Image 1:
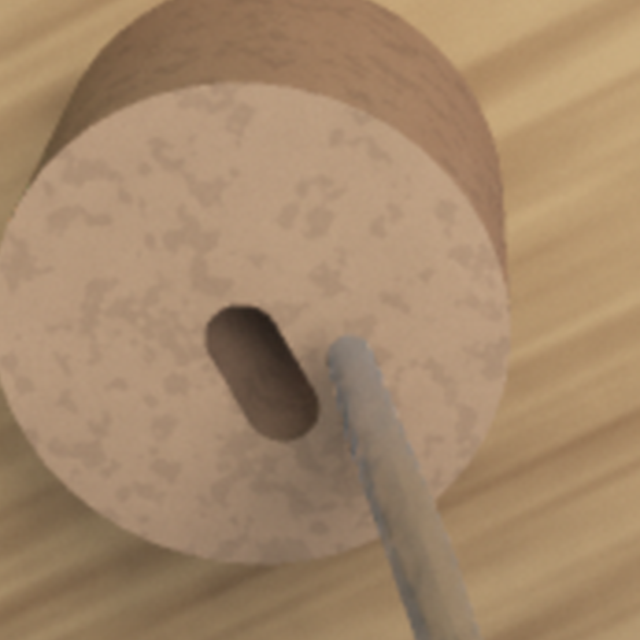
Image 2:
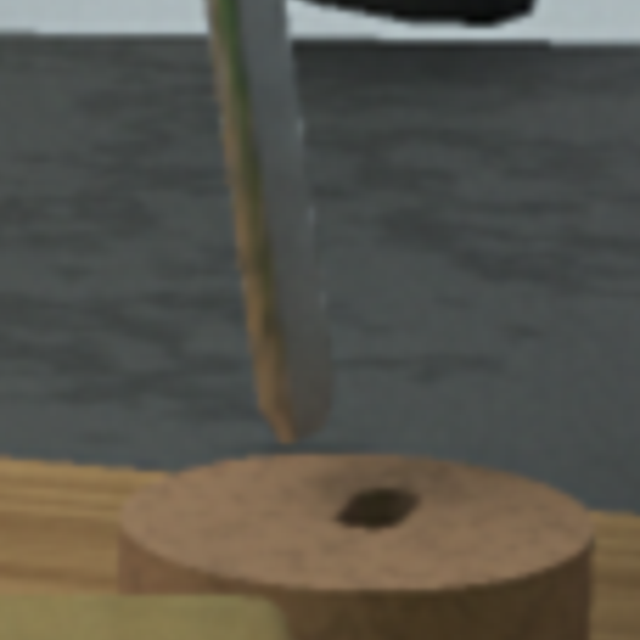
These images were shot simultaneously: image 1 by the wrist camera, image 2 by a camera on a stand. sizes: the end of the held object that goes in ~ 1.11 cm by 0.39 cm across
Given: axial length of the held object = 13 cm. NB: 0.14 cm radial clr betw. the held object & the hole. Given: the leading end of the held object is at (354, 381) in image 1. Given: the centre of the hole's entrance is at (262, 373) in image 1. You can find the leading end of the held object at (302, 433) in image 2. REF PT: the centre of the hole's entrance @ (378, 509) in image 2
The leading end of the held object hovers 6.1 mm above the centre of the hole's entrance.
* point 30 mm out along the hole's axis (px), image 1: (236, 523)
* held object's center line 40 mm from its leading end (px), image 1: (421, 560)
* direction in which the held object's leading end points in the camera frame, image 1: [-0.23, -0.38, 0.90]
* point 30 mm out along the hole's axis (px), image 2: (390, 203)
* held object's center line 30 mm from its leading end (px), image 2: (262, 129)
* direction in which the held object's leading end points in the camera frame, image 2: [0.11, 0.98, 0.14]
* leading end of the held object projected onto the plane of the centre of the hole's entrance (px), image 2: (300, 495)
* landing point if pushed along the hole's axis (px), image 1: (356, 354)
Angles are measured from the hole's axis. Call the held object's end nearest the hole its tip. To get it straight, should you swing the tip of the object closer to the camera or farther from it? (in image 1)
closer
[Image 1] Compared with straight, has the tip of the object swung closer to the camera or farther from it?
farther
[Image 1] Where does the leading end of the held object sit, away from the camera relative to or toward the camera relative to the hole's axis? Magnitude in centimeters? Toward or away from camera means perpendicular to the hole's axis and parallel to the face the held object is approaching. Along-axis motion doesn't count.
toward, 0.3 cm
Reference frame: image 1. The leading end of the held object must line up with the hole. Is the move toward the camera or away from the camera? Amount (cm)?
away, 0.3 cm
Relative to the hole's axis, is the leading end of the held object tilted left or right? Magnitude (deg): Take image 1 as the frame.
left, 8°
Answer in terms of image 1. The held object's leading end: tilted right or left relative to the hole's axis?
left
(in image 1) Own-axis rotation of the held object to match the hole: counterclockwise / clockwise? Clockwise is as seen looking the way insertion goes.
counterclockwise
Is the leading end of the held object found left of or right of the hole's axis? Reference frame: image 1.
right
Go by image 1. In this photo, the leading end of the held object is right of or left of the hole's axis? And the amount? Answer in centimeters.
right, 0.8 cm
